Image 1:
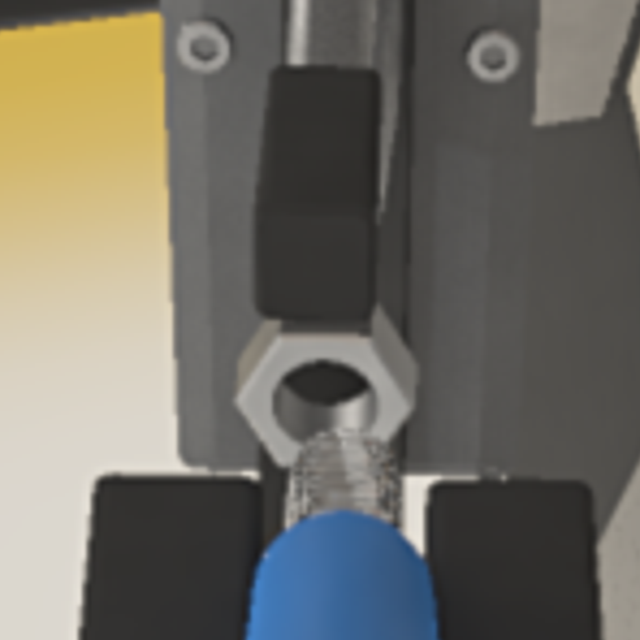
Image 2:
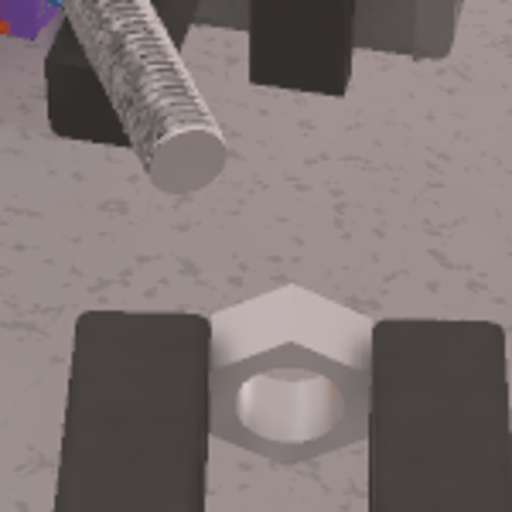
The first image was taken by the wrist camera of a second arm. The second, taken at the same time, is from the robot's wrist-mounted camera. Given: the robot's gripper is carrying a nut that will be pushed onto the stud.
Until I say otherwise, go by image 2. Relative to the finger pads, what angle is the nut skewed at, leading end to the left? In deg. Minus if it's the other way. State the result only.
0
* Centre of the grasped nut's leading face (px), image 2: [291, 345]
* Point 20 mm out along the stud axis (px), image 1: [345, 405]
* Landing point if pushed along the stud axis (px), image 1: [321, 479]
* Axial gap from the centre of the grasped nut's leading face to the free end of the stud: 20.1 mm
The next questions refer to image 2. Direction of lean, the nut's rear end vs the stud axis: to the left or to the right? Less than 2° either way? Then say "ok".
Left
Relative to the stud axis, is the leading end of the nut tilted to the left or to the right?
Right
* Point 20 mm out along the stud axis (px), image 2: [290, 358]
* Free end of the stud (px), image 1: [344, 479]
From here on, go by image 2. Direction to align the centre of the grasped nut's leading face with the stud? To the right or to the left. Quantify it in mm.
0.5 mm left
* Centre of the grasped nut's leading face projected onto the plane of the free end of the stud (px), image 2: [188, 148]
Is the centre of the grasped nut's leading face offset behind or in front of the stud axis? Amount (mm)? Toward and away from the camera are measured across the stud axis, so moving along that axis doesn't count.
1.2 mm in front
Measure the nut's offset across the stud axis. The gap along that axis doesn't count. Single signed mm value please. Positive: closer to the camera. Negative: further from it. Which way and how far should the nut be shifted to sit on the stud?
-1.2
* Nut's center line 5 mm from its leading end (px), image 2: [289, 404]
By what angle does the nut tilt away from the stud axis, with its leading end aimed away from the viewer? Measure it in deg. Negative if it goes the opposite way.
+6
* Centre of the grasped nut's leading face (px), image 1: [325, 405]
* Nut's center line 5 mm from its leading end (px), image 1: [327, 362]
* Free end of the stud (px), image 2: [188, 162]
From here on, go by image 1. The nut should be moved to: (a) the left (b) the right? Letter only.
b
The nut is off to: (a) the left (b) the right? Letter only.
a
